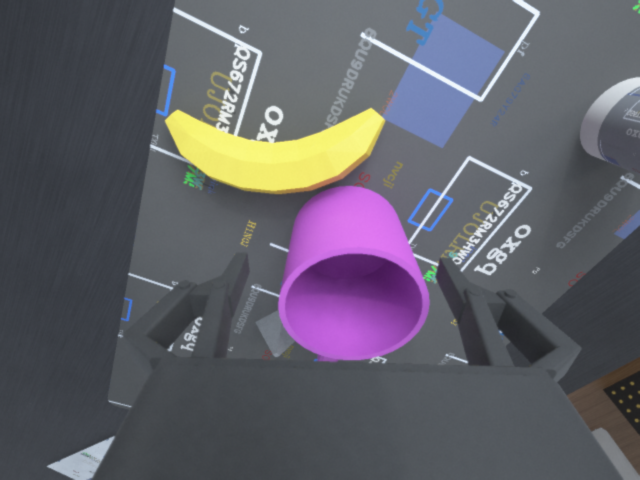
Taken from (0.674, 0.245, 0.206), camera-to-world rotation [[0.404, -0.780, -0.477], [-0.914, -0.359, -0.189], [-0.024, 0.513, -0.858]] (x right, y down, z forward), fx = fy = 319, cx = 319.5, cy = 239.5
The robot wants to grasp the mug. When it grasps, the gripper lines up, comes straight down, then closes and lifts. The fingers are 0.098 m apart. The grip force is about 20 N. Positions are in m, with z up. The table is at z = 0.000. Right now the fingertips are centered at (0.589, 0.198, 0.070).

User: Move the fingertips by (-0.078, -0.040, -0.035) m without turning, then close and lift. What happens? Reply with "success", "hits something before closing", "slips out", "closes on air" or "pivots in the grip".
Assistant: success

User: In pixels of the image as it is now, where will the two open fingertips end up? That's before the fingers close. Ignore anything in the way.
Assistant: (278, 331) and (408, 334)
